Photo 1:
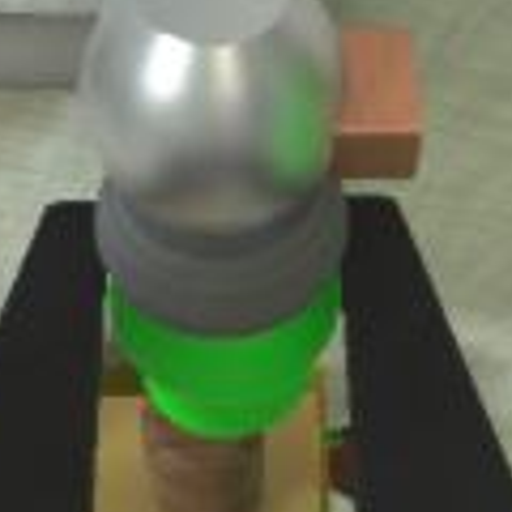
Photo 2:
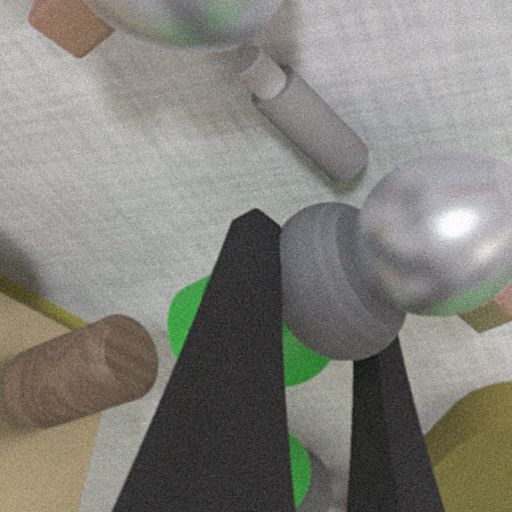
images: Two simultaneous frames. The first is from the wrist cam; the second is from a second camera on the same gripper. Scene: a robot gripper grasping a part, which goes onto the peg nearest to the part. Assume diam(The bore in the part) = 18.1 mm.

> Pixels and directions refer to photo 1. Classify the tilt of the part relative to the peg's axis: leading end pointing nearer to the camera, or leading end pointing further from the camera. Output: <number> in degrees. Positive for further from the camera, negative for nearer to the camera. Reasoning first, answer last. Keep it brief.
If it were straight, the part would be seen about 25° from end-on
It's seen about 30° from end-on
Its back end leans 30 - 25 = 5° further from the camera, so its leading end points nearer to the camera
=> -5

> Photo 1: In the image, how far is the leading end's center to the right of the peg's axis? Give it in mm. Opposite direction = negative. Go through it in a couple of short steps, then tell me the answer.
Leading end at (228, 361), peg at (202, 415)
Gap along the axis ≈ 16.4 mm
Pushed straight on, it lands at (230, 414)
Its miss has a component of 28.8 px to the right
Scale that way ≈ 7.49 px/mm
Offset = 28.8 / 7.49 = 3.8 mm
=> 3.8
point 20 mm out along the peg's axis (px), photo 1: (196, 349)
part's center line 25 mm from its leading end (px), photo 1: (223, 244)
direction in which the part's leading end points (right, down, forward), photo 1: [-0.03, 0.63, 0.78]
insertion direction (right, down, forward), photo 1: [-0.03, 0.56, 0.83]
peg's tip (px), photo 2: (131, 354)
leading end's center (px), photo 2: (209, 340)
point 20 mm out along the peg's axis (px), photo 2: (208, 325)
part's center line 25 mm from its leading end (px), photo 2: (318, 290)
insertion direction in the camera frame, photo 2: [-0.82, 0.31, 0.48]
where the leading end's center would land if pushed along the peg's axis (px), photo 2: (147, 362)
